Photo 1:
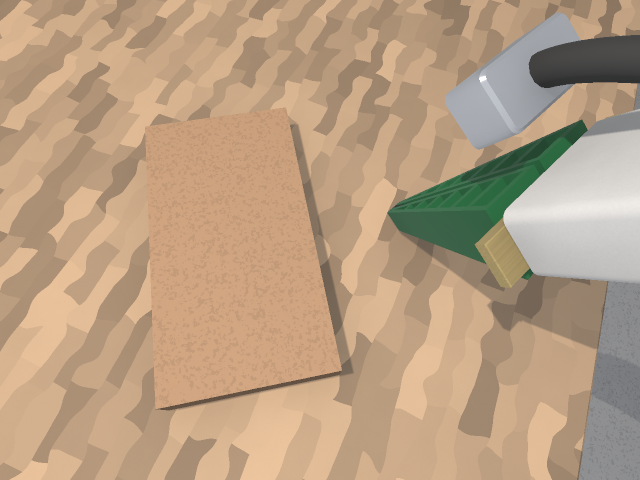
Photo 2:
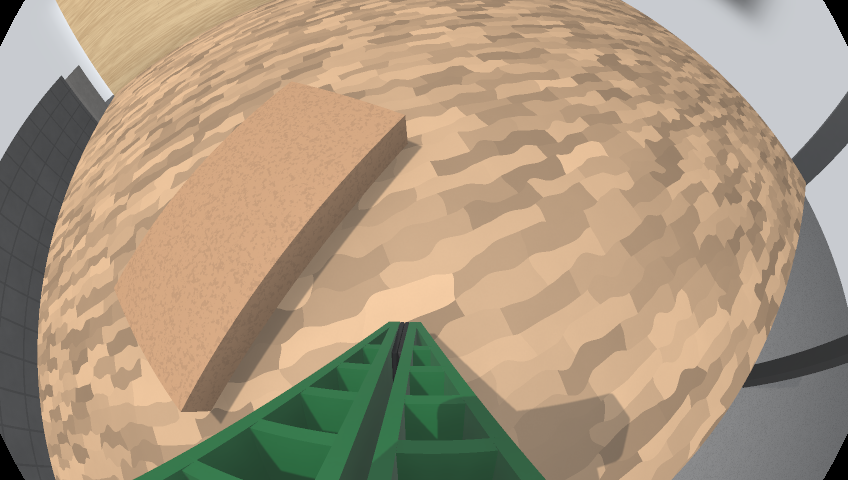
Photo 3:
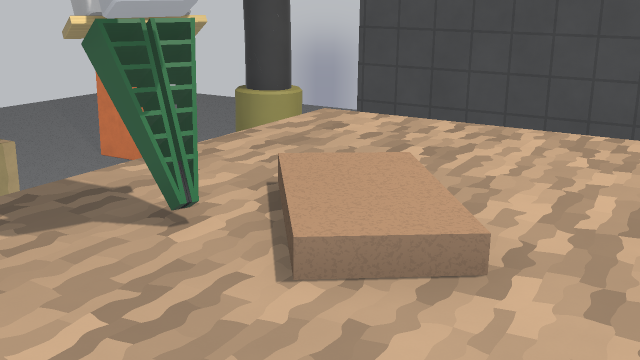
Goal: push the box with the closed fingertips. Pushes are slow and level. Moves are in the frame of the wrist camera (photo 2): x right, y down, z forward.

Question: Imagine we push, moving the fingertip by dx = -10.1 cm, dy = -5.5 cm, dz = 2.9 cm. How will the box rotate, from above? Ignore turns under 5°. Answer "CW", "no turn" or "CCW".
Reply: no turn

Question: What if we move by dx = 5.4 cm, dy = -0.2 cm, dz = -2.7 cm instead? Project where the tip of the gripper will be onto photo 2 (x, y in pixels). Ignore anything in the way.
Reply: (557, 353)

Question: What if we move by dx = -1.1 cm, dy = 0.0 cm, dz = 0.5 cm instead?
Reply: (380, 334)

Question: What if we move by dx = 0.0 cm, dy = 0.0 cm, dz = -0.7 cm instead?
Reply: (403, 345)

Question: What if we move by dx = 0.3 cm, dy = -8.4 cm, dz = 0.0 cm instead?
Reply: (413, 134)
